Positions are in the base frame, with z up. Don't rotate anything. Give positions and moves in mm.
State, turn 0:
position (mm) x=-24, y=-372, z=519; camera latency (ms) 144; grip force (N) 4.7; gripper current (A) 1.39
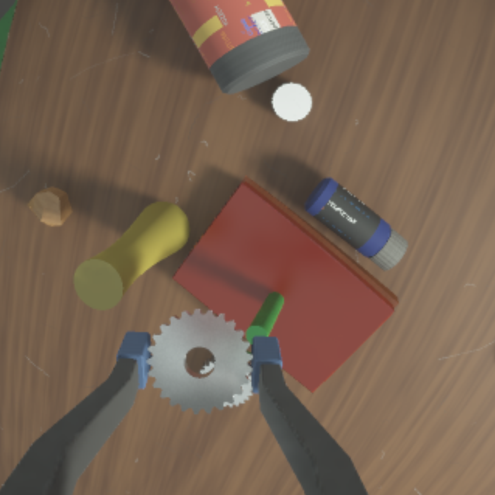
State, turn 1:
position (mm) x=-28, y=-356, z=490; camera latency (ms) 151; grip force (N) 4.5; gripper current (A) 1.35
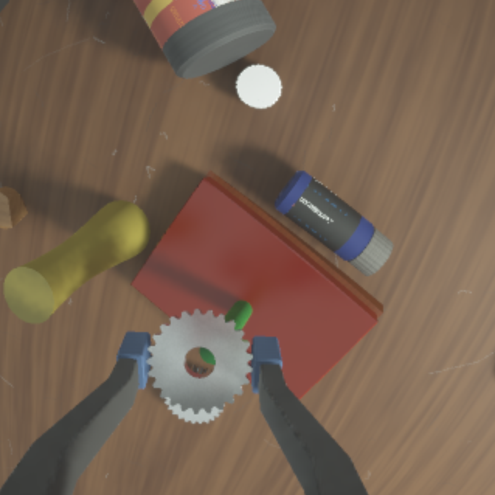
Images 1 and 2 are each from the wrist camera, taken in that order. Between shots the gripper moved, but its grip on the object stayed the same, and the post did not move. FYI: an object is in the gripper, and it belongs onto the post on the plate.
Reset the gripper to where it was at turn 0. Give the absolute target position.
x=-24, y=-372, z=519
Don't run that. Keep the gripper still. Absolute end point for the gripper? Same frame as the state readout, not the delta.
x=-28, y=-356, z=490
